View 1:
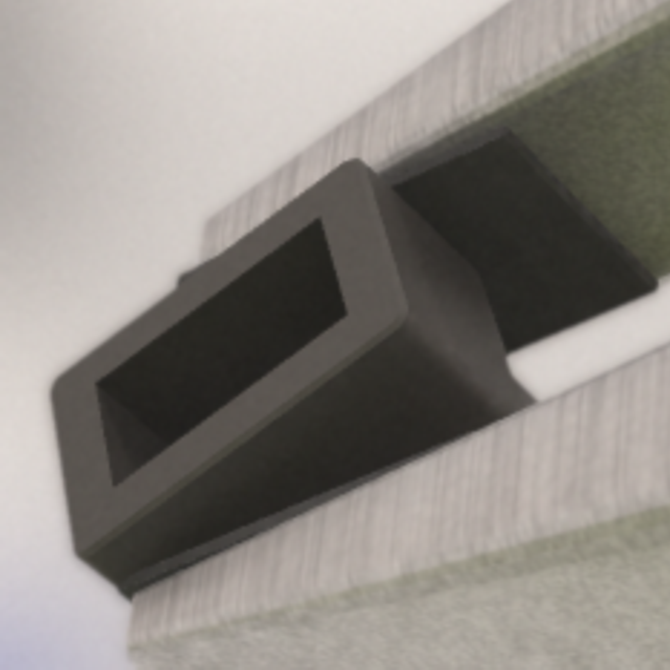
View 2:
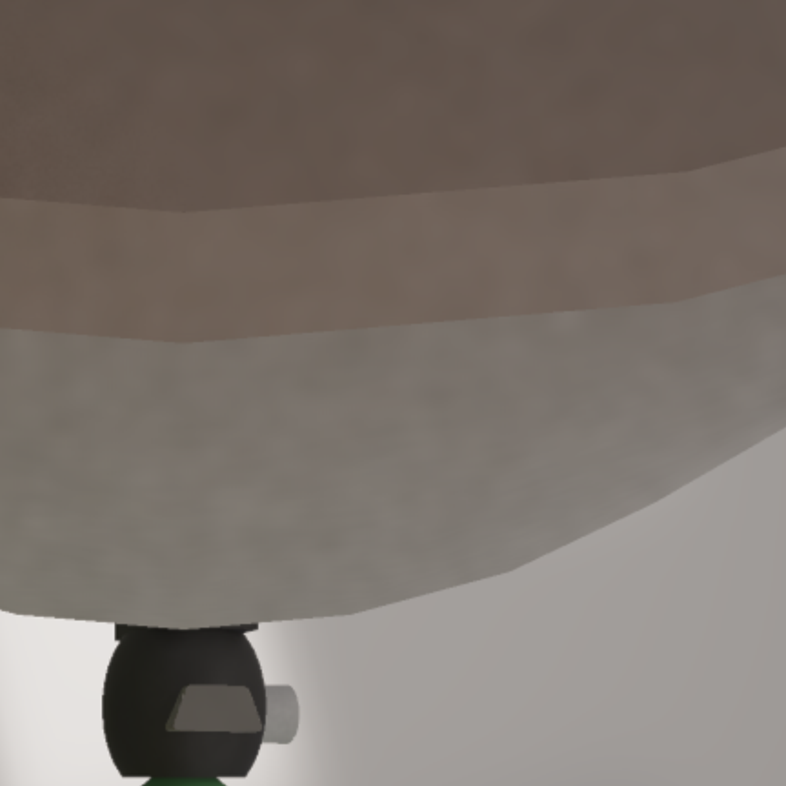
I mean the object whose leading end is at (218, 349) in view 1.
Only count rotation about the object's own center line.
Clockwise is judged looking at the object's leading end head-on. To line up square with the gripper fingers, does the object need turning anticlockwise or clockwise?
Clockwise

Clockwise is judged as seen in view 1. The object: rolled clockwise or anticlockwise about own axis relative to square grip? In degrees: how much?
19° anticlockwise
